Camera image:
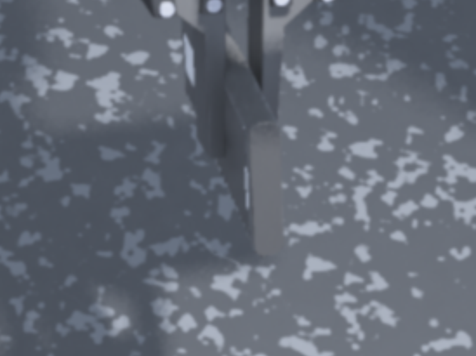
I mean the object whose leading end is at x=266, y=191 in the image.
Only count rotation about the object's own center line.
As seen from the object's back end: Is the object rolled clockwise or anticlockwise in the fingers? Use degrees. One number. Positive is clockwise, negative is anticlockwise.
5
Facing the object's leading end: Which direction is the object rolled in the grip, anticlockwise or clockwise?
Anticlockwise
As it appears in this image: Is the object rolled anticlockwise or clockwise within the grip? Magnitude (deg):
Anticlockwise, 5°
